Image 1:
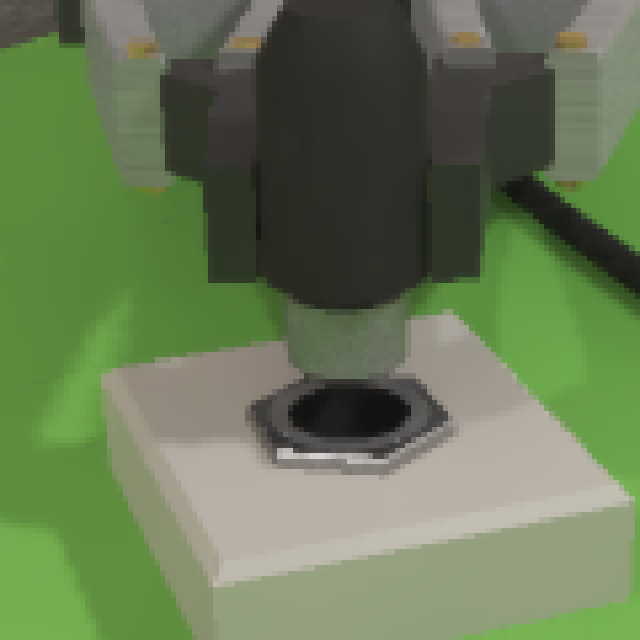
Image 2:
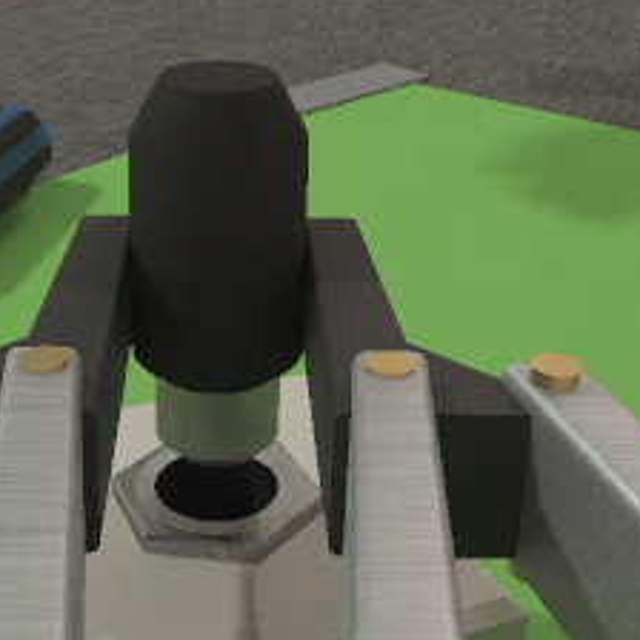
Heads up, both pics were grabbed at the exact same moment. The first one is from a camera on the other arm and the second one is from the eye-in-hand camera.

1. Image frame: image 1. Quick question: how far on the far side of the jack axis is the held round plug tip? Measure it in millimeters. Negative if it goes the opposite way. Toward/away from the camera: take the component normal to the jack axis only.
0.0

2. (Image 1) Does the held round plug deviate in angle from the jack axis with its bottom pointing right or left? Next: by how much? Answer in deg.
0°
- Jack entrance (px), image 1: (349, 412)
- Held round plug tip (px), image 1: (347, 368)
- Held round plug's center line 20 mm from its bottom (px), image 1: (344, 225)
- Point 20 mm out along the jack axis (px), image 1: (345, 271)
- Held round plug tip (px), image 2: (217, 443)
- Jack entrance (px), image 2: (216, 485)
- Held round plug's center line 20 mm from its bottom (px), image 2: (217, 302)
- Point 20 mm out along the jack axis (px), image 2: (218, 348)
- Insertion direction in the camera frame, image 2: [-0.01, 0.94, 0.34]
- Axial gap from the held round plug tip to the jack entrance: 6.3 mm
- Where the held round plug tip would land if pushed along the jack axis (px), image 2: (216, 485)
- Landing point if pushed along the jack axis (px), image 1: (349, 412)
